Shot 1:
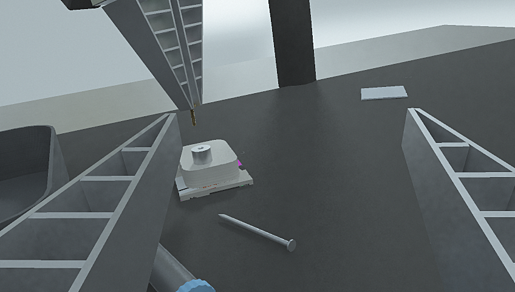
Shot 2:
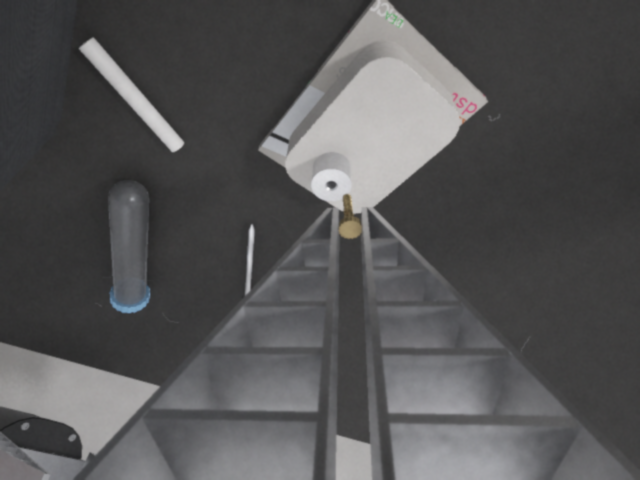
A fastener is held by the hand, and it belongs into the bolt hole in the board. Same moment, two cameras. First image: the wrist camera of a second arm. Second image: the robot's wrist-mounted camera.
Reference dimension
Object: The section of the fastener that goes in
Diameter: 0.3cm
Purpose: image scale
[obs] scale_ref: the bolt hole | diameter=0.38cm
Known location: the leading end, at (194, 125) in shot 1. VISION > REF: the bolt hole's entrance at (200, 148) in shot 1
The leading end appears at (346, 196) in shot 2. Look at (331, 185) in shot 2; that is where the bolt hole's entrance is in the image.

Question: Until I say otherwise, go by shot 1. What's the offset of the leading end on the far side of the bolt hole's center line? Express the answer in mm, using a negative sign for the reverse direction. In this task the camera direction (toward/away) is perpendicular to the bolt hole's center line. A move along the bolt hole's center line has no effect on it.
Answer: 9.3

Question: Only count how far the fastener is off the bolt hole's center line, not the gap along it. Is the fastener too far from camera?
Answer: Yes

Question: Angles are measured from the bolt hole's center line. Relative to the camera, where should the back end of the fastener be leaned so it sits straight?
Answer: Toward the camera

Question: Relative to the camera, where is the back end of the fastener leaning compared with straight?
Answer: Away from the camera

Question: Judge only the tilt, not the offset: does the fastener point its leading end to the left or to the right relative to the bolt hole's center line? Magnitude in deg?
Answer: 0°
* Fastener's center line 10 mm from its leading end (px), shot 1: (192, 112)
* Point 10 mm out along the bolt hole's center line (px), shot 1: (198, 135)
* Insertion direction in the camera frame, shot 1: [0.12, 0.93, 0.34]
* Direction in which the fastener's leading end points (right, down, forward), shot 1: [0.13, 0.96, 0.27]
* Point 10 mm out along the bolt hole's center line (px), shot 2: (330, 203)
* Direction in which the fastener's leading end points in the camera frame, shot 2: [-0.02, -0.68, 0.73]
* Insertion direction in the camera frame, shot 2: [0.04, -0.71, 0.70]
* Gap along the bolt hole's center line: 15.9 mm
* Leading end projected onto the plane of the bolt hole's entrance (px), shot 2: (346, 168)
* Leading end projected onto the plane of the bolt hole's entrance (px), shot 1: (197, 144)
